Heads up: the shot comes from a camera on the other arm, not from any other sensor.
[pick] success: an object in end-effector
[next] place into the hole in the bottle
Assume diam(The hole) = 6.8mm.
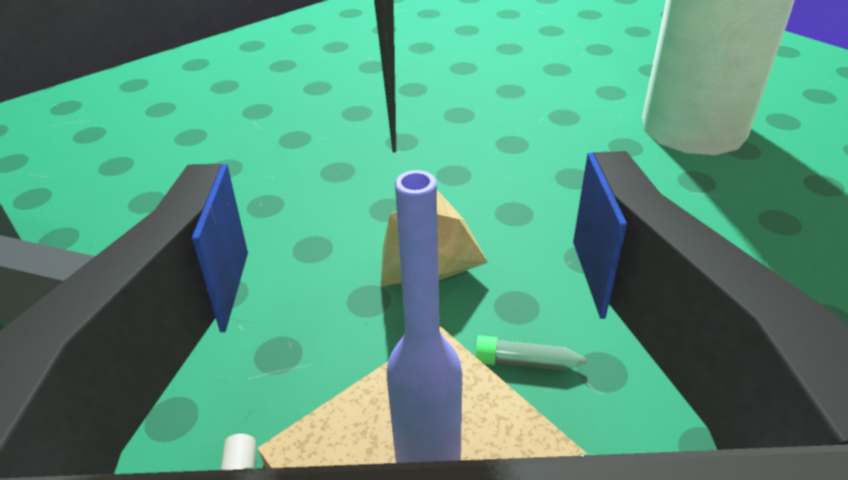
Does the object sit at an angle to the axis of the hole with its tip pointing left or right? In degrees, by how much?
0 deg
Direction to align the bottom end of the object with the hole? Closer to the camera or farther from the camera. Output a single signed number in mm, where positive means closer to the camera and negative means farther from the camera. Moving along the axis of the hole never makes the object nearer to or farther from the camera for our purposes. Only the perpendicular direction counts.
+7
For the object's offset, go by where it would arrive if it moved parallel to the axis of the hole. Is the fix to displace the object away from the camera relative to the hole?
No
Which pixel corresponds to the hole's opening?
(415, 181)
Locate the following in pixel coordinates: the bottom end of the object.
(394, 151)
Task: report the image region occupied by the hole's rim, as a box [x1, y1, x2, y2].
[400, 173, 430, 190]
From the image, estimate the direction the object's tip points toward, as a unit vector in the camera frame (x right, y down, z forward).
[0.03, 0.76, 0.65]
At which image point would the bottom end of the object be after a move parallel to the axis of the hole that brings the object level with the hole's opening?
(395, 164)
